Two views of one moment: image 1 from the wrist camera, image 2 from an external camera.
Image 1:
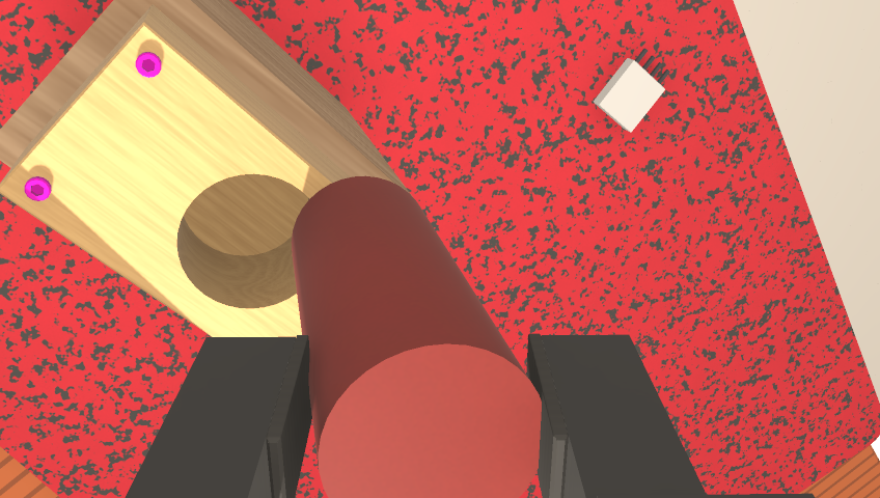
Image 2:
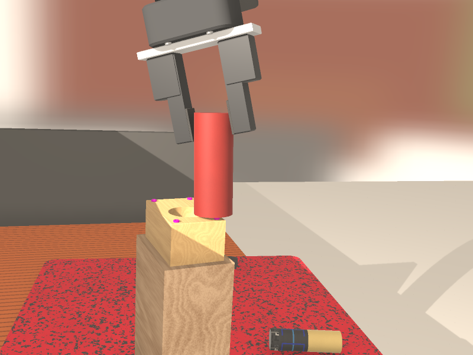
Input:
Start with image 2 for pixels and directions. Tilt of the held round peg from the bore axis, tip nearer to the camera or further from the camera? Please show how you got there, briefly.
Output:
If it were straight, the held round peg would be seen about 74° from end-on
It's seen about 77° from end-on
Its tail end leans 77 - 74 = 3° further from the camera, so its tip points nearer to the camera
Answer: Nearer

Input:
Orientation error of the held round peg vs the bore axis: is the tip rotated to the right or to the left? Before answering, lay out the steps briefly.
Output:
Tip at [213, 213]
50 mm back along its center line: [213, 150]
If it were straight, that would be at [216, 151]
The difference has a component of 2.5 px to the left
At about 1.29 px/mm, that's 2.5 / 1.29 = 1.9 mm
Its tail end leans asin(1.9 / 50) = 2° that way, so its tip points to the right
Answer: Right

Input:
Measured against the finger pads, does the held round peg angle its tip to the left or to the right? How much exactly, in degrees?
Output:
Left, 11°

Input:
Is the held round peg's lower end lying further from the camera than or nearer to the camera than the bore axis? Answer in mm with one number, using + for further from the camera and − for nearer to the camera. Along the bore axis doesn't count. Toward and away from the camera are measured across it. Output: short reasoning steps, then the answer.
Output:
Image 2: tip at [213, 213], bore at [187, 211]
Image 1: tip at [361, 243], bore at [252, 243]
Let g be the gap along the axis, d the offset away from image 2's camera, and s the offset to the right in image 2
s ≈ 20.7 mm
In image 2 it looks -0.8 mm out along the axis: 0.96 g + 0.27 d - 0.01 s = -0.8
In image 1 it looks 3.5 mm out along the axis: 0.37 g - 0.87 d - 0.31 s = 3.5
Solving: g = 2.3 mm, d = -10.4 mm
Answer: -10.4

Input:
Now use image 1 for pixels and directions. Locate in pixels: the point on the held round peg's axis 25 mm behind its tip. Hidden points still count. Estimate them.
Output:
[377, 287]

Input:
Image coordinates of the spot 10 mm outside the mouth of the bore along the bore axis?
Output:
[255, 261]

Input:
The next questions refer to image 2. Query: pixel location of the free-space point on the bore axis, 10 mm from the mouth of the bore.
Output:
[187, 199]

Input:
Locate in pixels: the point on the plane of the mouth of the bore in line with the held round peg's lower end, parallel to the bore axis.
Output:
[213, 216]

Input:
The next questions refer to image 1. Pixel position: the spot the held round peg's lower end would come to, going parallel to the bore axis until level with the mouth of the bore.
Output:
[359, 239]

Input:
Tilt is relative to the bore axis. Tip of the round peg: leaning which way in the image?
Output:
Right

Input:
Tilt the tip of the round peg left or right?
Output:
Left
